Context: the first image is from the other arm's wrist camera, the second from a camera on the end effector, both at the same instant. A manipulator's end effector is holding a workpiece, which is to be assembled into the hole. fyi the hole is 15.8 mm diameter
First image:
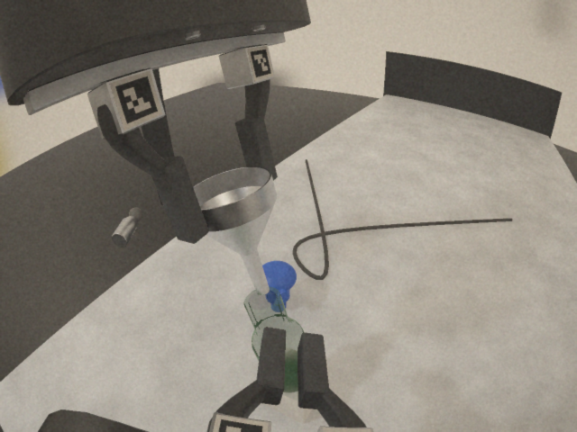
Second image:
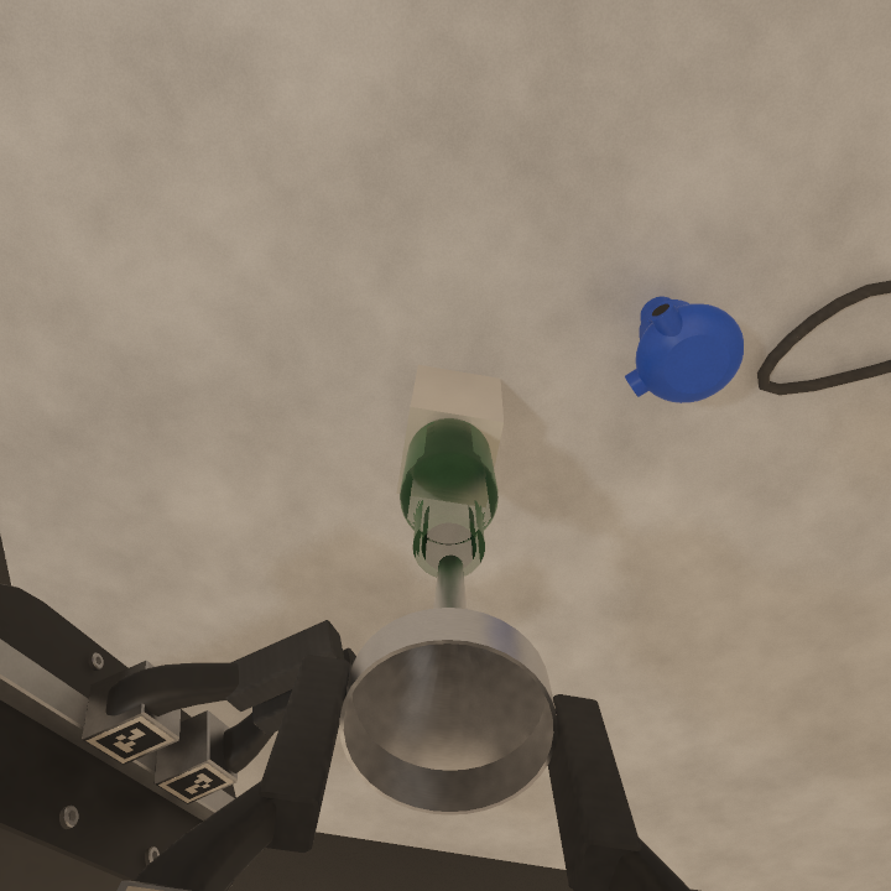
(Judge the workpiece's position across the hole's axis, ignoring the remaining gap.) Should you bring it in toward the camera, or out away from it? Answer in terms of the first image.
Out away from it
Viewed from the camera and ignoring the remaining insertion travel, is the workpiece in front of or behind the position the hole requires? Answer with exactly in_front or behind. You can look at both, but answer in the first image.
in_front
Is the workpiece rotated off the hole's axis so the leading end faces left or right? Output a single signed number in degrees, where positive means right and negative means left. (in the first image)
0
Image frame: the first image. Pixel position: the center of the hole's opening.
(262, 299)
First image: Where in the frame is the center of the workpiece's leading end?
(263, 290)
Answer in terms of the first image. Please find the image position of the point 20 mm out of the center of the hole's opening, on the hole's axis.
(251, 271)
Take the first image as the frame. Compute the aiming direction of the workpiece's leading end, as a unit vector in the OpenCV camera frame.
[0.22, 0.85, 0.49]
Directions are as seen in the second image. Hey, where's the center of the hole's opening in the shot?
(449, 547)
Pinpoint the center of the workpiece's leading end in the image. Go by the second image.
(450, 566)
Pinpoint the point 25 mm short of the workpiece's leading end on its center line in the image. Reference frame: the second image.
(450, 618)
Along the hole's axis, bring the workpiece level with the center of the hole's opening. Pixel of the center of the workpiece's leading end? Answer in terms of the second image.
(450, 554)
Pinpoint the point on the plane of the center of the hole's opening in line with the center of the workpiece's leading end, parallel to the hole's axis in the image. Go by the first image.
(266, 299)
